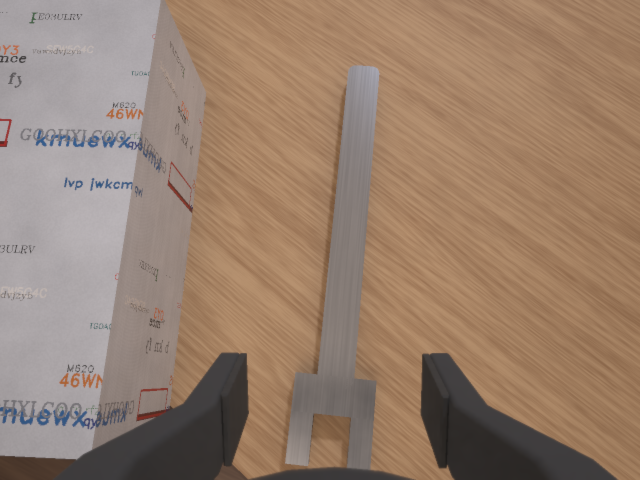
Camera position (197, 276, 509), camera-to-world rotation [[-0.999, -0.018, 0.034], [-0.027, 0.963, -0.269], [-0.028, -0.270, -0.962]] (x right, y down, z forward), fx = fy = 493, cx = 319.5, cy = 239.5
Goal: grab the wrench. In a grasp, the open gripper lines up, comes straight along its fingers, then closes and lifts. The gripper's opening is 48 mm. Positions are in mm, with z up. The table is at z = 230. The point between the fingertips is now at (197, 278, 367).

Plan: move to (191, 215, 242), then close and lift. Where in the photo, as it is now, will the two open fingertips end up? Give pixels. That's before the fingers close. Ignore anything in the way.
(304, 263) and (390, 263)

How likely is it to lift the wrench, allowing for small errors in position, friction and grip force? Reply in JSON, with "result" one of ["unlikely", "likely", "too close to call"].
{"result": "too close to call"}

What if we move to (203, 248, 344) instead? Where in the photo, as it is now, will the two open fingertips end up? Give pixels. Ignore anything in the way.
(247, 291) and (389, 291)

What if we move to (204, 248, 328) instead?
(253, 297) and (383, 297)

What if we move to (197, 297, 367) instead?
(243, 455) and (423, 457)

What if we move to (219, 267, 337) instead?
(200, 347) and (340, 347)

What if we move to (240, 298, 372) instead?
(73, 458) and (258, 460)
